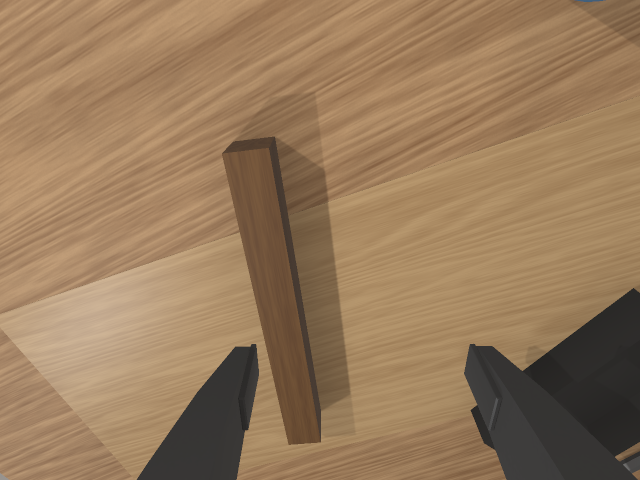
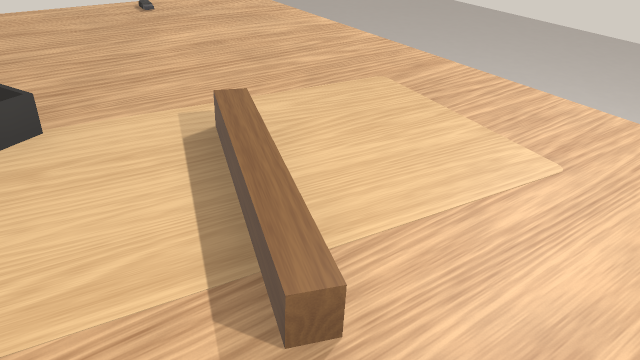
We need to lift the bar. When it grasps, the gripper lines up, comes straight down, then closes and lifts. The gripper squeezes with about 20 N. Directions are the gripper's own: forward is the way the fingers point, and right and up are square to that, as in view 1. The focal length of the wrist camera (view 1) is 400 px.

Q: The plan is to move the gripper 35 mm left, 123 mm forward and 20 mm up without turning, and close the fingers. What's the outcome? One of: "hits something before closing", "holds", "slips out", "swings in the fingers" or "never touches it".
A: holds

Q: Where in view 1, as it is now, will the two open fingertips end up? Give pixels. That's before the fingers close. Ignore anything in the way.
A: (221, 162) and (327, 161)
